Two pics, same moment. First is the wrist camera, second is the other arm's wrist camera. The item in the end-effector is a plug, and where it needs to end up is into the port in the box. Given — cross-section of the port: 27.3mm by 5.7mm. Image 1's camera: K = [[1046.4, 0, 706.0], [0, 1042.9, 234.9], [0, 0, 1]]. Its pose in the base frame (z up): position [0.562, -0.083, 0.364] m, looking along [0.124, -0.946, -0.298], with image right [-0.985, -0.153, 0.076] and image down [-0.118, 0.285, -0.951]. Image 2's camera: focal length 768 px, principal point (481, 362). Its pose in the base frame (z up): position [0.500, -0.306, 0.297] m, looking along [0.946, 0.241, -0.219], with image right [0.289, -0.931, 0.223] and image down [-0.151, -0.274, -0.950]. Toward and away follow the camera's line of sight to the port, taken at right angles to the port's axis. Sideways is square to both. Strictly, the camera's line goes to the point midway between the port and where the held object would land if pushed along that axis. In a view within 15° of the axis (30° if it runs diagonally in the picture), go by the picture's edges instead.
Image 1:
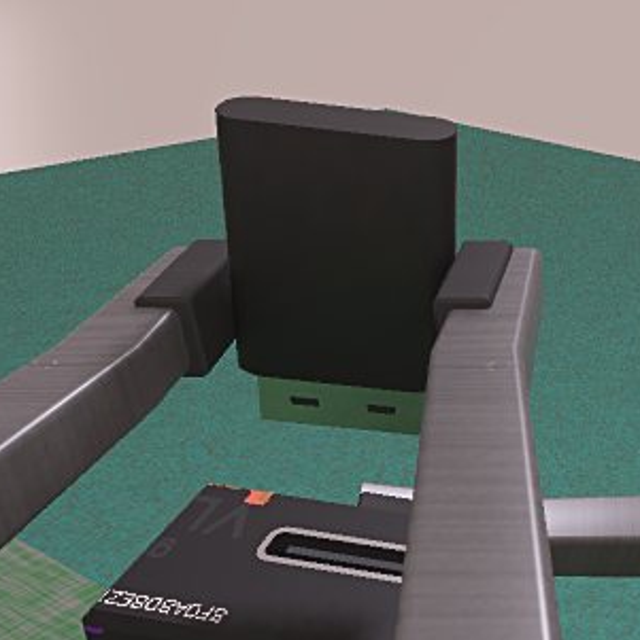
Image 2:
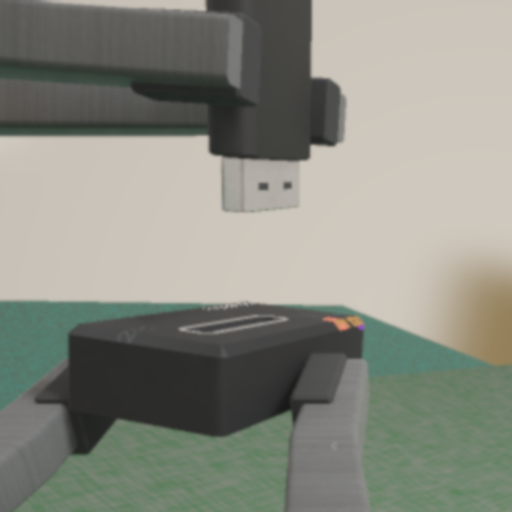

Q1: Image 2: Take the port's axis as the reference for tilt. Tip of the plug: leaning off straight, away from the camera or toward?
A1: Away
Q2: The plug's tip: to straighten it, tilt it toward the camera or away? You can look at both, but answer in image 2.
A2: Toward, by 3°.
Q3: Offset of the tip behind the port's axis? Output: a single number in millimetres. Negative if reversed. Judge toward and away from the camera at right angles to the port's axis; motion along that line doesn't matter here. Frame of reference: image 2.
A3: -2.8
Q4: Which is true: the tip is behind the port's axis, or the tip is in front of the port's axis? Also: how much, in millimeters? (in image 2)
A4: In front, 2.8 mm
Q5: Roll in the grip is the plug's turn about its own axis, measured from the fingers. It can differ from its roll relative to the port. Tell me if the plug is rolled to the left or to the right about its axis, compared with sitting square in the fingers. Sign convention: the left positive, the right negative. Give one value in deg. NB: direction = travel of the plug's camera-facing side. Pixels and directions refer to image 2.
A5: 0
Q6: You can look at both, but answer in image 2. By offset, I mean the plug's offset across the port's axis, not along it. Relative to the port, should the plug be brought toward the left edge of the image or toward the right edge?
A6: It should be brought toward the left edge.
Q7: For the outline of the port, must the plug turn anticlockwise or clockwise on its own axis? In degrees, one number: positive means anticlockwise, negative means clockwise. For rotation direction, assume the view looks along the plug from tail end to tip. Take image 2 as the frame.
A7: -9
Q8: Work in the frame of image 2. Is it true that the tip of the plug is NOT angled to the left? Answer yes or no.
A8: yes
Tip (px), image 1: (349, 419)
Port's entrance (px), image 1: (347, 555)
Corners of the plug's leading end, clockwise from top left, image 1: (270, 401), (437, 418), (429, 438), (257, 420)
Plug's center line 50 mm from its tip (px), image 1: (338, 124)
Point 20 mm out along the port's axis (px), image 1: (335, 456)
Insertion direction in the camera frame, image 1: [-0.05, 0.90, 0.43]
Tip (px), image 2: (263, 208)
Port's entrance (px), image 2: (237, 323)
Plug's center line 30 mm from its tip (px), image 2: (263, 44)
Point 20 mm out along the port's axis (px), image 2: (240, 224)
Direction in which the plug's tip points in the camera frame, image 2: [-0.07, 0.97, 0.25]
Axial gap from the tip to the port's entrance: 23.4 mm
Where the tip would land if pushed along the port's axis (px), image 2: (259, 327)
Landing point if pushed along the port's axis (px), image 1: (362, 534)
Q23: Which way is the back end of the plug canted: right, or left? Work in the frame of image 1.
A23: It's canted right.
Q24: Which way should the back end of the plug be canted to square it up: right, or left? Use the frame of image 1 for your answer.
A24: It should be canted left.
